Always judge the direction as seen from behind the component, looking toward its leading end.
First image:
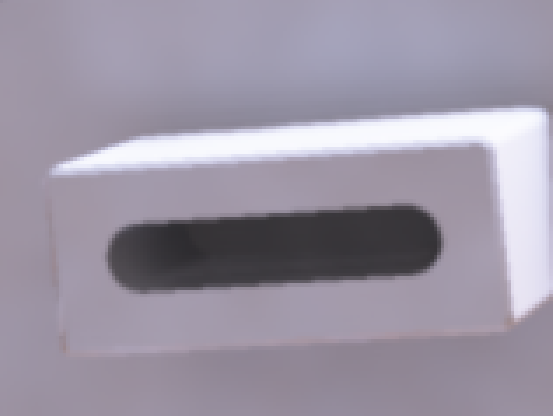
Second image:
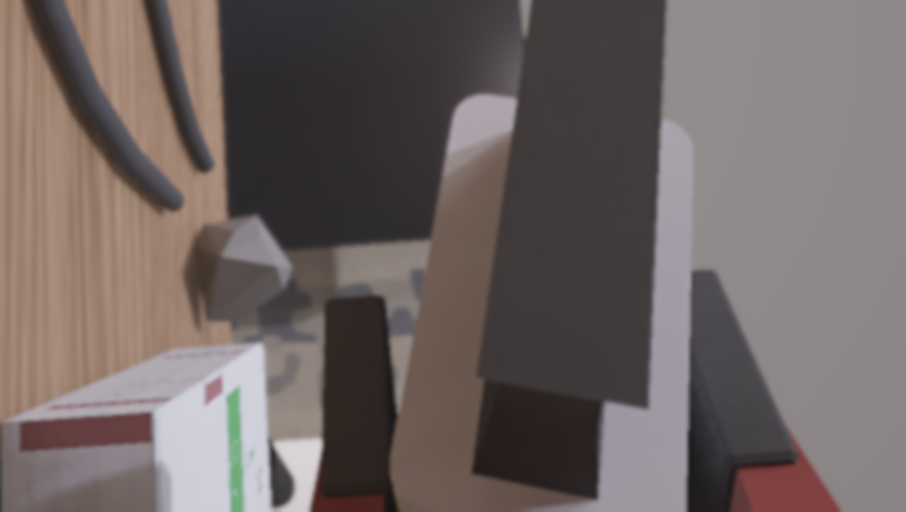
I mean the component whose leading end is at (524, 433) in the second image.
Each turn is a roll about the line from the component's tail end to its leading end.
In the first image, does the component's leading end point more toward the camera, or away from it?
toward

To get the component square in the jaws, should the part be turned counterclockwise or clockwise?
counterclockwise

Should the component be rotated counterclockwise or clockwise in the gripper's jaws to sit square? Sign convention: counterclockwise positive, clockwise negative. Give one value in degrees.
15
